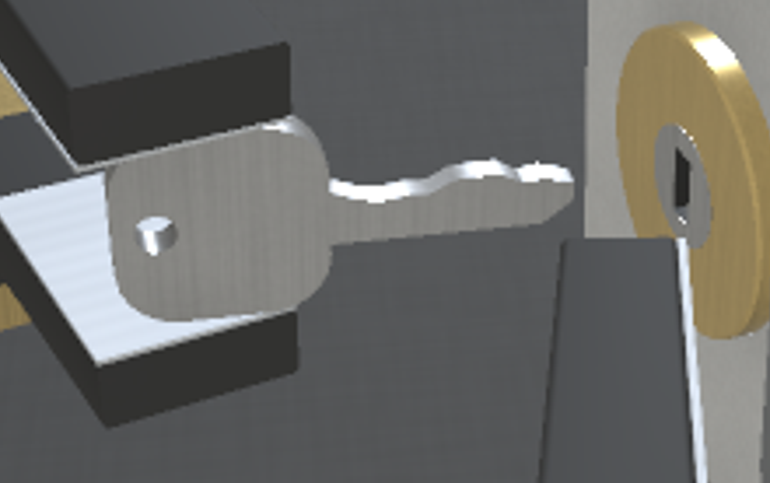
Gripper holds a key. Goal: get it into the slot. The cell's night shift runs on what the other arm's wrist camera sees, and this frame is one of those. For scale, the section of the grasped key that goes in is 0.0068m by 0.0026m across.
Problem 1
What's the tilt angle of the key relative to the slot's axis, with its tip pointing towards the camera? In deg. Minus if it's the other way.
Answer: 5

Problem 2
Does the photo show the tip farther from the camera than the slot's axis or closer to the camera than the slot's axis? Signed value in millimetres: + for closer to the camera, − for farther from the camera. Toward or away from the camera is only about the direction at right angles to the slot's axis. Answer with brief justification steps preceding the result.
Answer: Tip at [569, 184], slot at [682, 186]
Gap along the axis ≈ 10.7 mm
Pushed straight in, it lands at [667, 161]
Its miss has a component of 8.2 px farther from the camera
Scale that way ≈ 3.95 px/mm
Offset = 8.2 / 3.95 = 2.1 mm
Answer: -2.1

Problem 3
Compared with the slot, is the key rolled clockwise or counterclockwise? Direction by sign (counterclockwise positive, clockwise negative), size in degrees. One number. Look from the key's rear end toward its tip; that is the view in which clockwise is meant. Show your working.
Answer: Across its tip, its midline runs from [569, 193] to [570, 175]
Matched to the slot, that would run from [569, 193] to [570, 175]
So it's rolled about 0°
Answer: 0
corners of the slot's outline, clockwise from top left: [676, 146], [691, 163], [687, 226], [673, 209]
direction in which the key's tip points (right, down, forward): [0.96, -0.12, 0.23]
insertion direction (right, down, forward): [0.92, -0.26, 0.30]
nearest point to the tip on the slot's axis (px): [583, 210]
